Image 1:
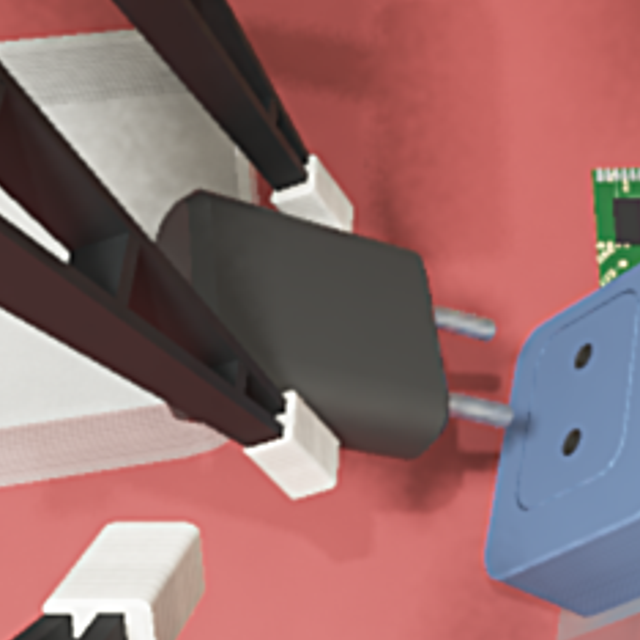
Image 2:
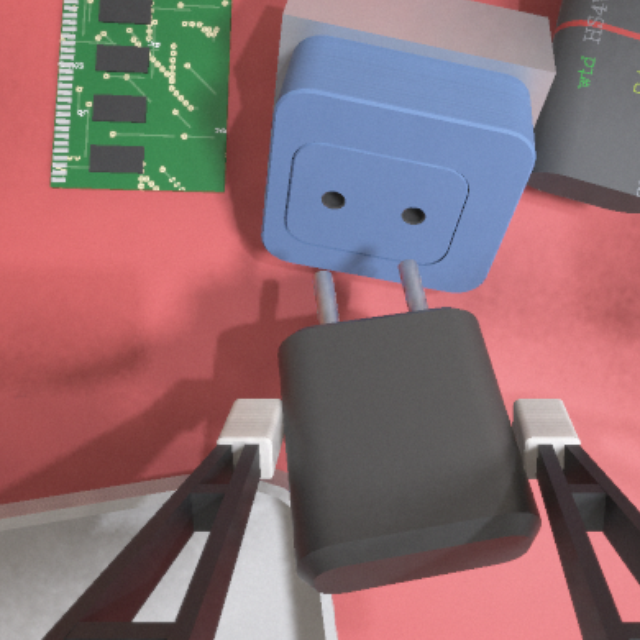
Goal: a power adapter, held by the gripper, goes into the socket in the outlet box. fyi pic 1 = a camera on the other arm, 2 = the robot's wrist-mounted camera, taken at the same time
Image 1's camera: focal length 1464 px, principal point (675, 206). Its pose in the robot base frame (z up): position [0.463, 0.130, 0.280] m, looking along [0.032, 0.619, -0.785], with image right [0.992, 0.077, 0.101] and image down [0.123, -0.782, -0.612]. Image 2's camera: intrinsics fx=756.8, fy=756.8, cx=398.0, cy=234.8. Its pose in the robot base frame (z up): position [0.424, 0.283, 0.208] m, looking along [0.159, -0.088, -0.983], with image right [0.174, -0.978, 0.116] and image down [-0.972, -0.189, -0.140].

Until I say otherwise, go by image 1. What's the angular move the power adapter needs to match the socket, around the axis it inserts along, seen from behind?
11 degrees clockwise
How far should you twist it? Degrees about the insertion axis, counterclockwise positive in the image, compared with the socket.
-11
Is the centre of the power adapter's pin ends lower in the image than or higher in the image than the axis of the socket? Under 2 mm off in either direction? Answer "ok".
lower
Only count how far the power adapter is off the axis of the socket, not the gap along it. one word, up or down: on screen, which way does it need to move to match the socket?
up
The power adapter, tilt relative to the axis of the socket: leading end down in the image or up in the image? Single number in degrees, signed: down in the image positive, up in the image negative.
-11
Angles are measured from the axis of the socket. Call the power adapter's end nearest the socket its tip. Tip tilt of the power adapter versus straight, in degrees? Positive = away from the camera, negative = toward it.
+9°
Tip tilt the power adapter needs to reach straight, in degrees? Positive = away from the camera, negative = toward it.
-9°
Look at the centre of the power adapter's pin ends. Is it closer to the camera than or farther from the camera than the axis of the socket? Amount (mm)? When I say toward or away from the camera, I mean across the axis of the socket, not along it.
3.1 mm farther
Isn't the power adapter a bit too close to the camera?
No
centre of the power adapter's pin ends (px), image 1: (498, 373)
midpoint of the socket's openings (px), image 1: (577, 398)
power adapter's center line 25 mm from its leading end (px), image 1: (386, 346)
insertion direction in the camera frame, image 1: [0.74, 0.46, 0.49]
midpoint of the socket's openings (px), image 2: (373, 208)
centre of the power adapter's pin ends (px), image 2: (364, 269)
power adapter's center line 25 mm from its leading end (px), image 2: (383, 363)
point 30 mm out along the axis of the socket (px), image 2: (359, 307)
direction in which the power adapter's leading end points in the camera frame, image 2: [-0.18, -0.71, 0.68]
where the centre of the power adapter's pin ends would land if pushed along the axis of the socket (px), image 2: (371, 220)
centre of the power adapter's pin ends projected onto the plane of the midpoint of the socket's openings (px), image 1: (564, 406)
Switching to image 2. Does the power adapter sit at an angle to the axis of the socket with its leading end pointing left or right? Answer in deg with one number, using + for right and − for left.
-14
